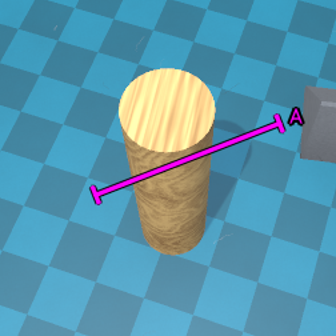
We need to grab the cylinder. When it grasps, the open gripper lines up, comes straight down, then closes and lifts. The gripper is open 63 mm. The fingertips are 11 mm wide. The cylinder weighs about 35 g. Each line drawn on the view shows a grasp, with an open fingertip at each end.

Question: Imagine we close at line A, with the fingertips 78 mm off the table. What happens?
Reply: It's held firmly, and lifts cleanly.
